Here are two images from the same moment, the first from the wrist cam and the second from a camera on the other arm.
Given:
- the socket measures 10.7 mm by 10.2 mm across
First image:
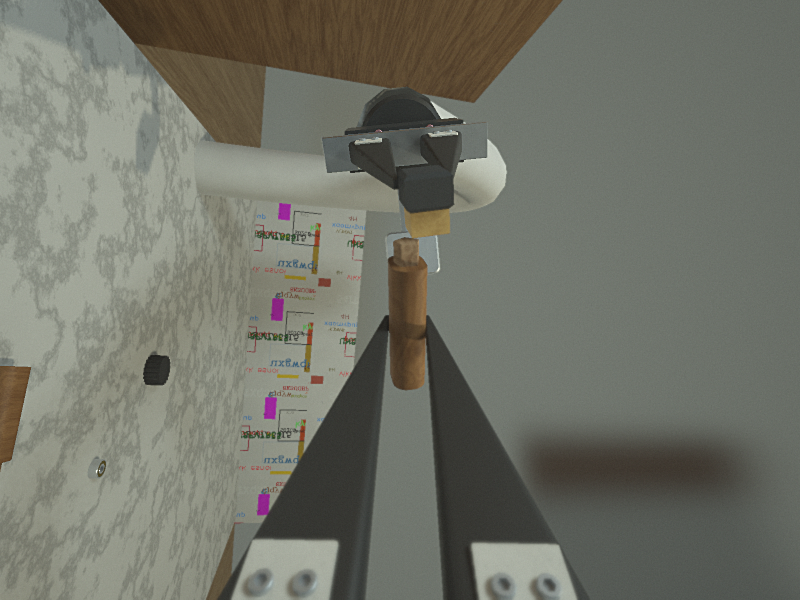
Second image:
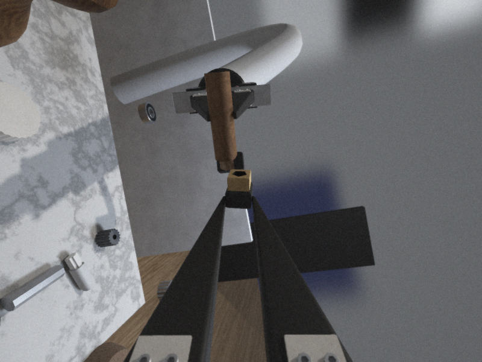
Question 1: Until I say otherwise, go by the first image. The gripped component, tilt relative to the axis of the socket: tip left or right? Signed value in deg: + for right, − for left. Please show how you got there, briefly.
Tip at [407, 241]
50 mm back along its center line: [407, 349]
If it were straight, that would be at [415, 348]
The difference has a component of 9.0 px left
At about 2.25 px/mm, that's 9.0 / 2.25 = 4.0 mm
Its tail end leans asin(4.0 / 50) = 5° that way, so its tip points right
=> 5
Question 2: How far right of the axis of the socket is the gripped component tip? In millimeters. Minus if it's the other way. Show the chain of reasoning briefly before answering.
Tip at [407, 241], socket at [427, 230]
Gap along the axis ≈ 0.6 mm
Pushed straight in, it lands at [407, 239]
Its miss has a component of 20.6 px left
Scale that way ≈ 2.52 px/mm
Offset = 20.6 / 2.52 = 8.2 mm
=> -8.2
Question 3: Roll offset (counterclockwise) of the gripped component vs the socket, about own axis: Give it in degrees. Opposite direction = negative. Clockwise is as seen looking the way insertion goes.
-3
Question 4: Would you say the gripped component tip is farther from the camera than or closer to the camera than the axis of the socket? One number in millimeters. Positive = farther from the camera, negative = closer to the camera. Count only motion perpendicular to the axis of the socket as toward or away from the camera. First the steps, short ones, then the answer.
Tip at [407, 241], socket at [427, 230]
Gap along the axis ≈ 0.6 mm
Pushed straight in, it lands at [407, 239]
Its miss has a component of 7.4 px closer to the camera
Scale that way ≈ 0.77 px/mm
Offset = 7.4 / 0.77 = 9.6 mm
=> -9.6
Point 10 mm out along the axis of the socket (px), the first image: [428, 253]
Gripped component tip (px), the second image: [227, 168]
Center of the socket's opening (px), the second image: [239, 173]
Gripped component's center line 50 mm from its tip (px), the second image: [219, 96]
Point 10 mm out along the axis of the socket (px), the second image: [239, 160]
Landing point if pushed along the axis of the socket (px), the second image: [227, 168]
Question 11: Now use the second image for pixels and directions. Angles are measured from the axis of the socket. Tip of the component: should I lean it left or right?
Left.
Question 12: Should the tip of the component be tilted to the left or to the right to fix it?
The tip should be tilted to the left.
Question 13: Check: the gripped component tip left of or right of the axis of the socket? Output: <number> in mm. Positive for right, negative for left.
-8.5
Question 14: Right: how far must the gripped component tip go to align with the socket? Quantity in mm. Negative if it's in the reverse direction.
8.5
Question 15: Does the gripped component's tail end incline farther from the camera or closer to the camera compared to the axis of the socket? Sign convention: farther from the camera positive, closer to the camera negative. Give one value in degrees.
1
